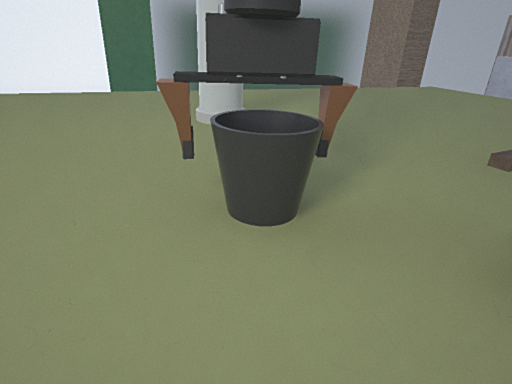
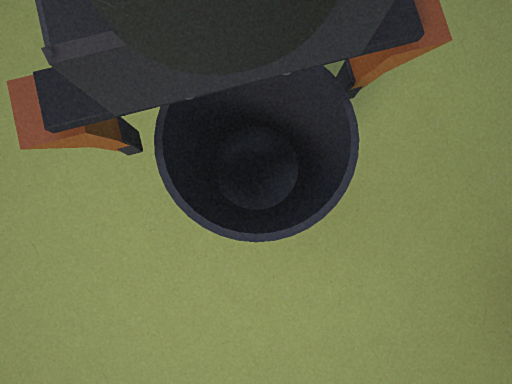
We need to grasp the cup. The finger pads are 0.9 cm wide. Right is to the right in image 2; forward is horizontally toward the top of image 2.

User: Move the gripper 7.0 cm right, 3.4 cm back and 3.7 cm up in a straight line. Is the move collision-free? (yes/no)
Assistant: no
